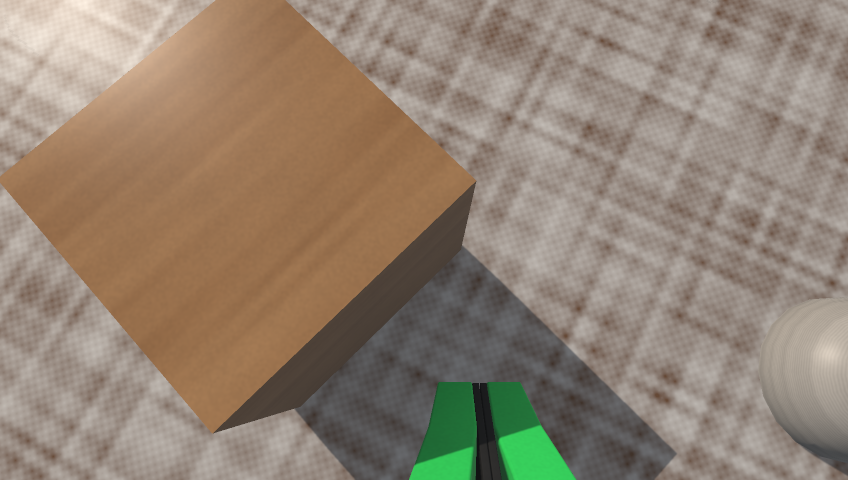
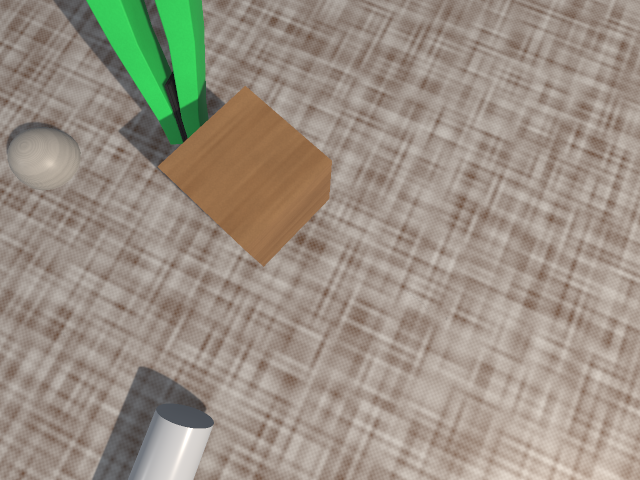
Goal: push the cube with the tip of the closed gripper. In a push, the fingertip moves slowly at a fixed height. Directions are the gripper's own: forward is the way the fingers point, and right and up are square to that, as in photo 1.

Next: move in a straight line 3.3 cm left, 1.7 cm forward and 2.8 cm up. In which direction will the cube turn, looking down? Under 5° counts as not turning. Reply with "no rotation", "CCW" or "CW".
no rotation
